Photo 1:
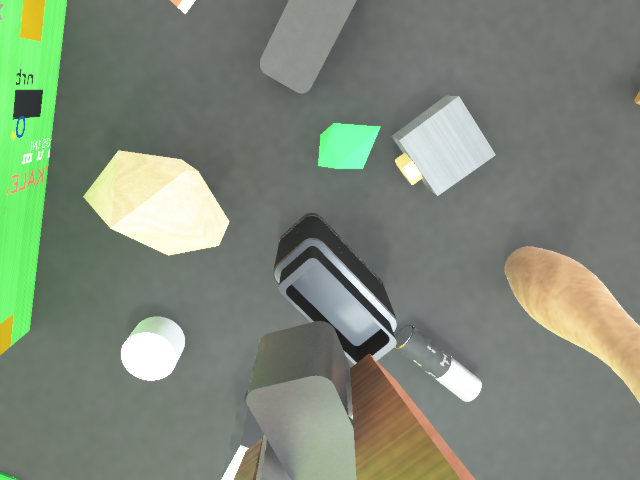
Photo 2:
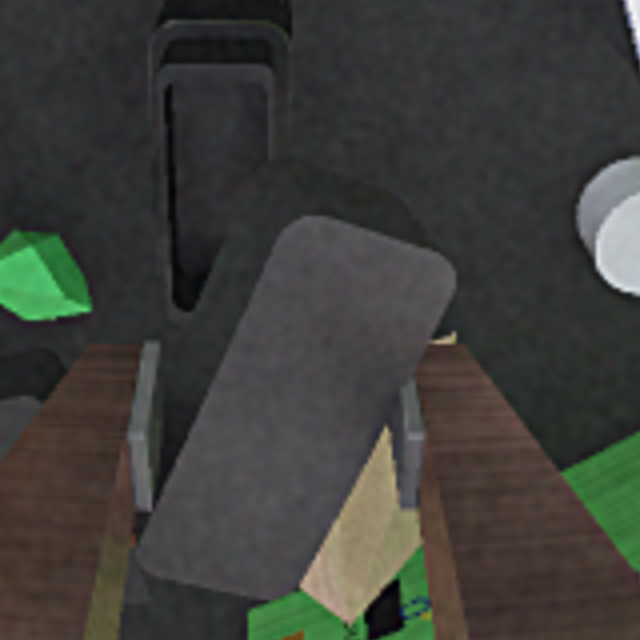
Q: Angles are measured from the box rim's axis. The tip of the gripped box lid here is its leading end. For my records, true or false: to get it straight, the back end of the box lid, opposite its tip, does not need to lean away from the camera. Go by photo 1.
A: True
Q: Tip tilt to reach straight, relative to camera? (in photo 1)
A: 10° away from the camera.
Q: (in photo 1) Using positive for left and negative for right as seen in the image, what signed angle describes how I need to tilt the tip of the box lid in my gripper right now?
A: 4°
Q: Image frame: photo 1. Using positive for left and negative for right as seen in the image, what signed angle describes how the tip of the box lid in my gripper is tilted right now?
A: -4°
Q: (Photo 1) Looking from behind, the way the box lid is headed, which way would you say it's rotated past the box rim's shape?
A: Clockwise.
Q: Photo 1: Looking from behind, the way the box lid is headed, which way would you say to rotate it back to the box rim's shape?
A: Counterclockwise.
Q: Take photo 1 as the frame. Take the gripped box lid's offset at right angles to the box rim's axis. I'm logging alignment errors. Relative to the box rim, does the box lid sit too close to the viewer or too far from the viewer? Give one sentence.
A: It sits too far from the viewer.
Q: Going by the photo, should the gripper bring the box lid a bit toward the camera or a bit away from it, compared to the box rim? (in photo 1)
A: A bit toward the camera, 4 mm.
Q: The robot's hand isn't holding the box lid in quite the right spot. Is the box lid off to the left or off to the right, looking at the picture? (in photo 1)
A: It's off to the left.
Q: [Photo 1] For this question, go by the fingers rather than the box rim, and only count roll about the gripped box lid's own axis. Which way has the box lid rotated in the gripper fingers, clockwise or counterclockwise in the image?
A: Clockwise
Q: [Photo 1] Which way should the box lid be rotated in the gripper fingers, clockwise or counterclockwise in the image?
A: Counterclockwise
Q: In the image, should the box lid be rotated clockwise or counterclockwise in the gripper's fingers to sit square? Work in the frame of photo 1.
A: counterclockwise
